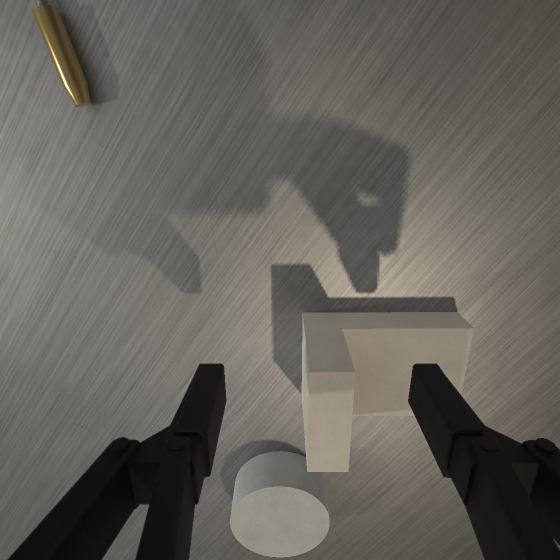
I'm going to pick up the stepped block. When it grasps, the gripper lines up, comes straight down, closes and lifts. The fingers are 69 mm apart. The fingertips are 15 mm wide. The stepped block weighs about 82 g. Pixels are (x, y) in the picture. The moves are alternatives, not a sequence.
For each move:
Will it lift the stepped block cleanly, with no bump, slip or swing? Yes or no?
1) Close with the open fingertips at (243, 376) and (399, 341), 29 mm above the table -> Yes
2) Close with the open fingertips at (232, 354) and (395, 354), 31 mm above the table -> Yes
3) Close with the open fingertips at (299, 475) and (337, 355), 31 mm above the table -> No
